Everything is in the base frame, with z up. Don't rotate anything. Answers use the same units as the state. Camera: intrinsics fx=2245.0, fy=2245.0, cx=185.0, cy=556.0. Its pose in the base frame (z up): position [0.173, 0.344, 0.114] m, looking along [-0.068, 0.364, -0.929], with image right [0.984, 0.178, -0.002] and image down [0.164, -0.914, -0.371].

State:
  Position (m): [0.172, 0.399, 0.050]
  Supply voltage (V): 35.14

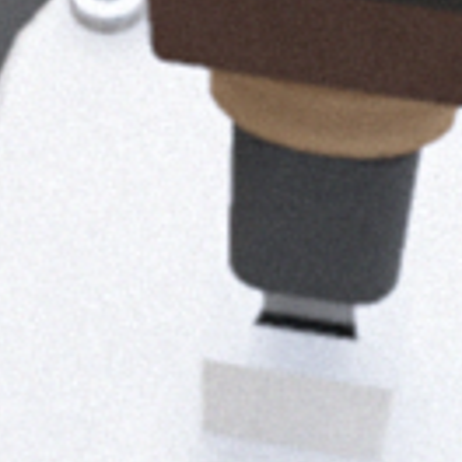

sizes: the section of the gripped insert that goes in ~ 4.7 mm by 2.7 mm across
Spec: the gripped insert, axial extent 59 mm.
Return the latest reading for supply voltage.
35.14 V
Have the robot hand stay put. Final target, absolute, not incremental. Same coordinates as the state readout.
[0.172, 0.399, 0.050]
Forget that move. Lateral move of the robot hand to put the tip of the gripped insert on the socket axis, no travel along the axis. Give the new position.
[0.172, 0.399, 0.050]
